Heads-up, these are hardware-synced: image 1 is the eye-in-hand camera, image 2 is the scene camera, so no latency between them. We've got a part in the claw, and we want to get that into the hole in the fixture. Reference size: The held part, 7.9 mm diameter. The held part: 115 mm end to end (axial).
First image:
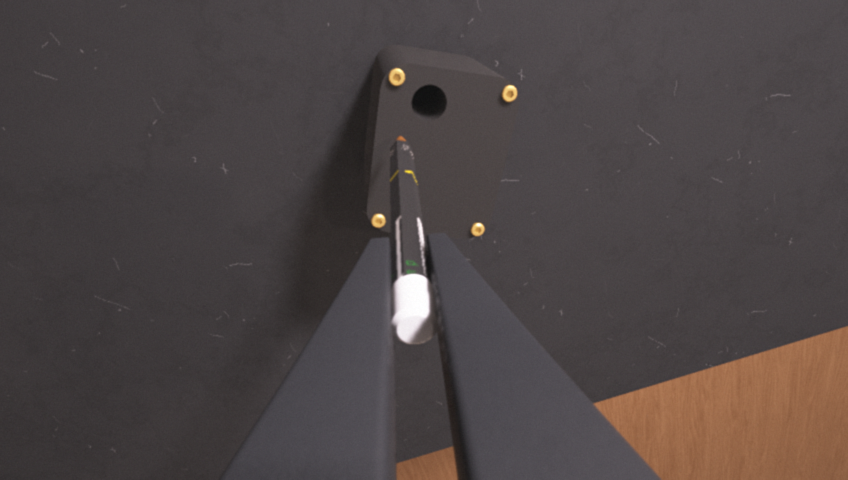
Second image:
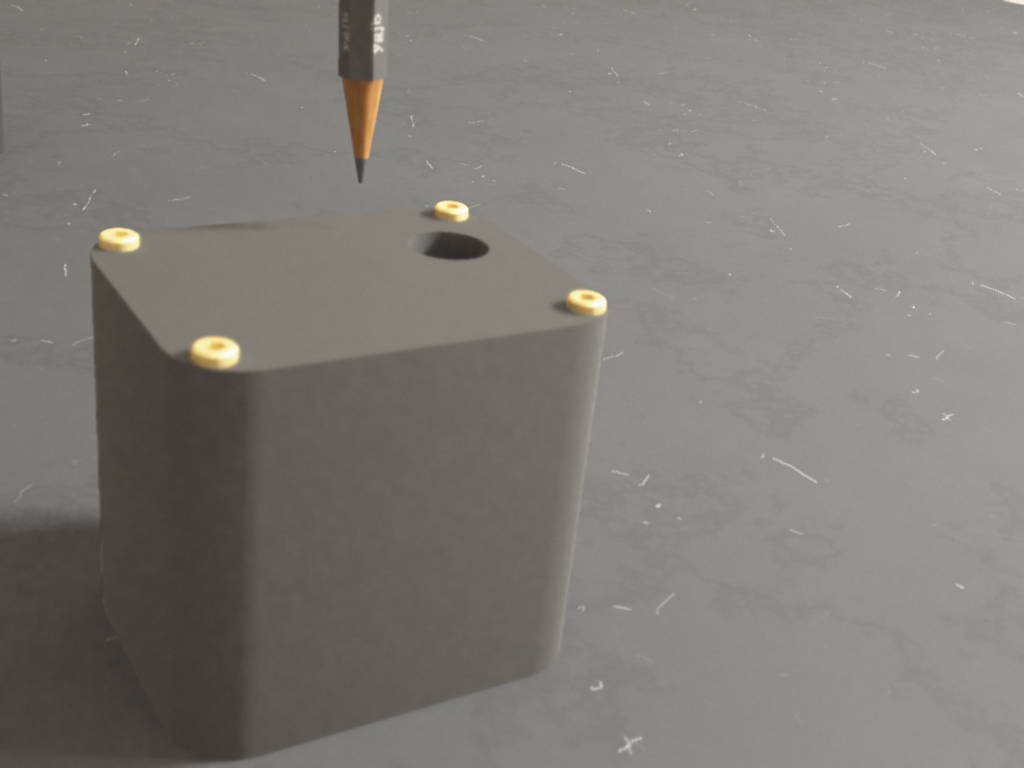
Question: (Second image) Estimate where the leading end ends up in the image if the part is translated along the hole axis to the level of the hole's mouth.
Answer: (358, 230)

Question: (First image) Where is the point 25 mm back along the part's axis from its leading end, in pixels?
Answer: (401, 156)

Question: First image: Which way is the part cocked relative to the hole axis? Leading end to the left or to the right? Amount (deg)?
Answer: 4 degrees right

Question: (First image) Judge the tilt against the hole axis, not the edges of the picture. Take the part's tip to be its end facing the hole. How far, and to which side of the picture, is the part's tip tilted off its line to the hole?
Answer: 4° to the right

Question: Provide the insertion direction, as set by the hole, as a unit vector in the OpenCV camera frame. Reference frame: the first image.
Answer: [-0.13, -0.47, 0.87]

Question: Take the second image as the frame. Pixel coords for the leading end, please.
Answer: (360, 182)

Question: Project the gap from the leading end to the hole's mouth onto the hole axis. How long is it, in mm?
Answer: 8.6 mm

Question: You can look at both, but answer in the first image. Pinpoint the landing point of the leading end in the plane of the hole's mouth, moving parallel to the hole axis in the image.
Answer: (398, 130)

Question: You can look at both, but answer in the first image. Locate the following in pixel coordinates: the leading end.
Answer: (400, 136)

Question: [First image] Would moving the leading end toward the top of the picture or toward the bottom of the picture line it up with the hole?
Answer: up

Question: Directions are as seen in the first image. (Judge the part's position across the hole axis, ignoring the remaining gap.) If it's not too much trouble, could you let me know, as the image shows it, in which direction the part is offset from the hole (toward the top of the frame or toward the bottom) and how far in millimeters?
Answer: Toward the bottom of the frame, 10.1 mm

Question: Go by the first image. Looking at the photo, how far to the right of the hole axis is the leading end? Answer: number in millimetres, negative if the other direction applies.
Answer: -12.4

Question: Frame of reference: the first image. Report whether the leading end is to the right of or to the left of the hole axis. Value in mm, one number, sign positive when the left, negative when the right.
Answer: 12.4

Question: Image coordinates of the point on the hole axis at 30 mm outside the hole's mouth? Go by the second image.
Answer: (463, 69)

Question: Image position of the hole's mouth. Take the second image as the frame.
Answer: (448, 245)

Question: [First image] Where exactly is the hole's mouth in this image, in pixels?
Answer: (429, 103)
